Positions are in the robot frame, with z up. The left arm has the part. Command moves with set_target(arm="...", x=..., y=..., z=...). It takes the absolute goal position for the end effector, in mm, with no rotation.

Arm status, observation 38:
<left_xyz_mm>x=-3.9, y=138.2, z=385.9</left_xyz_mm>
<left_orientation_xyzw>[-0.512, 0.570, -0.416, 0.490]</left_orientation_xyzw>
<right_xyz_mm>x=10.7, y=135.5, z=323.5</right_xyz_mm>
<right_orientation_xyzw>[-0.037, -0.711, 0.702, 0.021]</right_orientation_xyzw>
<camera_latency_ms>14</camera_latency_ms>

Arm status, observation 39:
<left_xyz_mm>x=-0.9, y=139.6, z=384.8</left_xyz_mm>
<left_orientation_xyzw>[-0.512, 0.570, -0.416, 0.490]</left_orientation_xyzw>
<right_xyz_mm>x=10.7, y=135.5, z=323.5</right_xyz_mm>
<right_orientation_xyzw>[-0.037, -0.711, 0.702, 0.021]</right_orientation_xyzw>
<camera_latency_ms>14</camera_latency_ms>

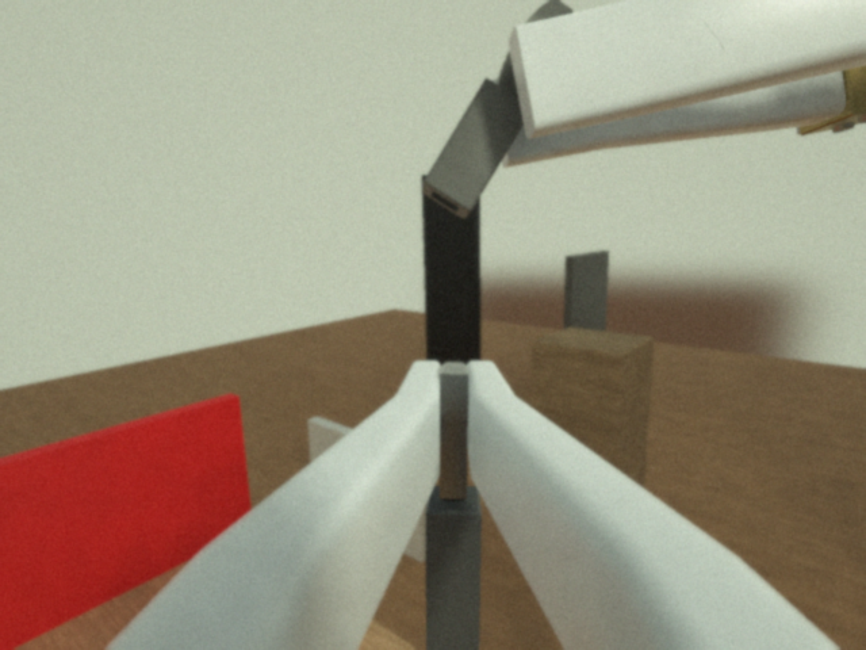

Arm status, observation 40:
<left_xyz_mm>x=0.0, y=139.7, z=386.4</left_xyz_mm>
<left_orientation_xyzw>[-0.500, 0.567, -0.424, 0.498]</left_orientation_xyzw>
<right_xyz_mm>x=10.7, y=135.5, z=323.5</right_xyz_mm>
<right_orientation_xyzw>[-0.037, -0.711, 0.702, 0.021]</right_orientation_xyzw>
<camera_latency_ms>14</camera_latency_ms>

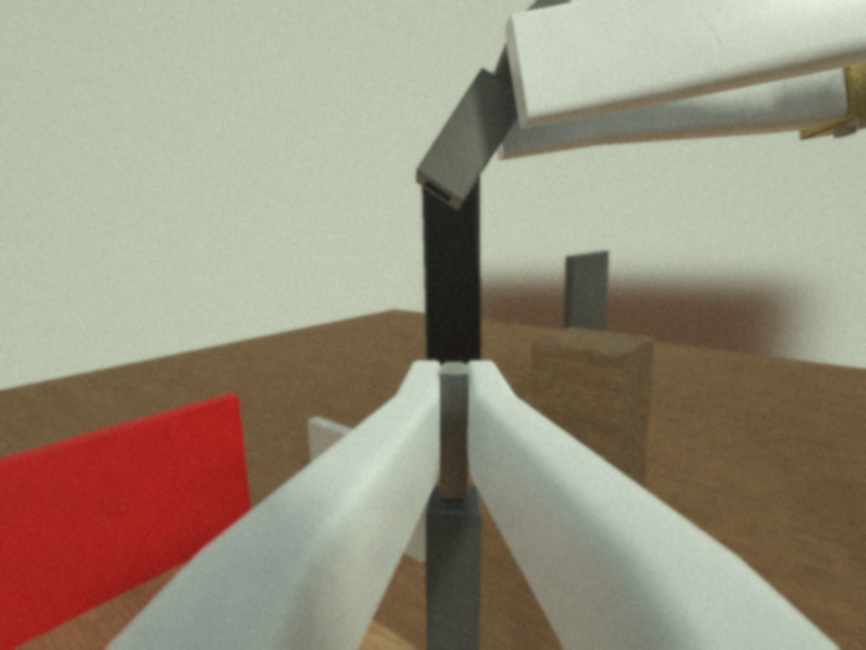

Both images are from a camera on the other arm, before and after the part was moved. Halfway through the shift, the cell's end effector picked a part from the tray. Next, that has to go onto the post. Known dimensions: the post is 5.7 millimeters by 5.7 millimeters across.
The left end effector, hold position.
set_target(arm="left", x=0.0, y=139.7, z=386.4)
